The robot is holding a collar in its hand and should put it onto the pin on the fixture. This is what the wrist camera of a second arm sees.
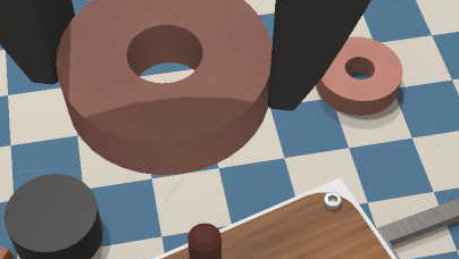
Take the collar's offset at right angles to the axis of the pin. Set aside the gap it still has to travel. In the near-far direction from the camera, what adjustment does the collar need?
Move it nearer the camera.
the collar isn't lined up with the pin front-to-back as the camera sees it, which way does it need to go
forward, toward the camera
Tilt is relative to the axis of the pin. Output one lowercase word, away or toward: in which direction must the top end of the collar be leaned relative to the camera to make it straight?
away
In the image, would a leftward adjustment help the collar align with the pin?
No
